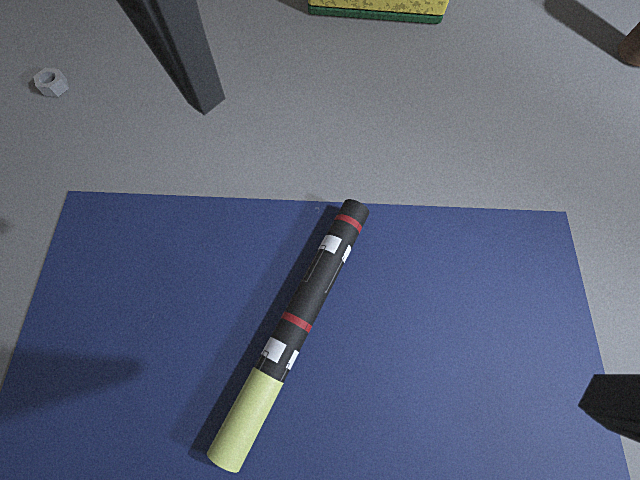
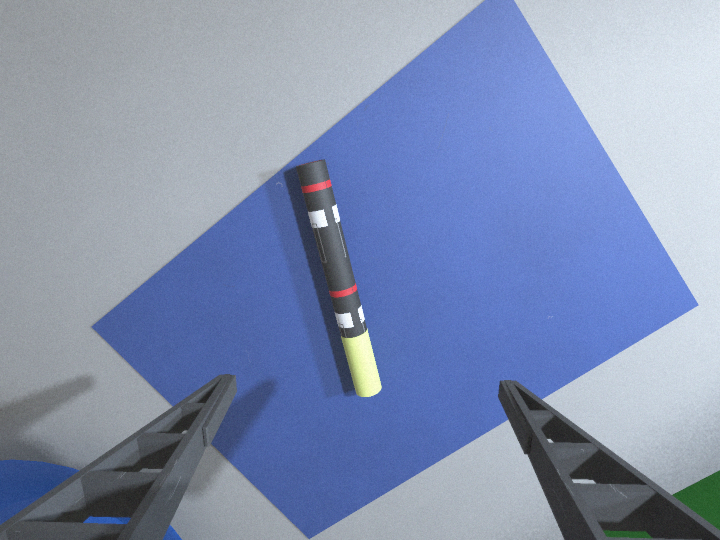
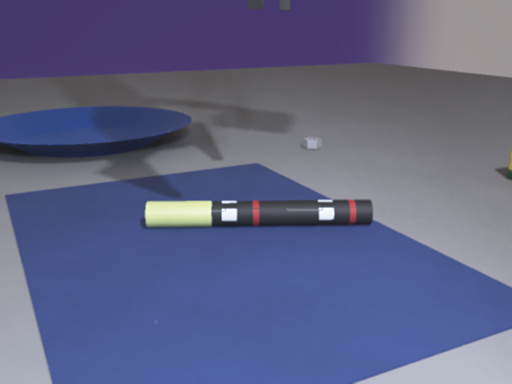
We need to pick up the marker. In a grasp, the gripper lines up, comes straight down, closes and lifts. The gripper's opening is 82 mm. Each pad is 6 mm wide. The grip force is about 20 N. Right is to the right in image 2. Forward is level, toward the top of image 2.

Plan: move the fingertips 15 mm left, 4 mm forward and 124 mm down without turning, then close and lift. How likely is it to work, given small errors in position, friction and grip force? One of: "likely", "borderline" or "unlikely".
likely

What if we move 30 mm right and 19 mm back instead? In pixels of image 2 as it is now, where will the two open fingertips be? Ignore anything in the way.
(333, 434) and (587, 440)

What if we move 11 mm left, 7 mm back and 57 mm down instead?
(249, 327) and (437, 330)

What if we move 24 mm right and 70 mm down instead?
(330, 301) and (510, 304)
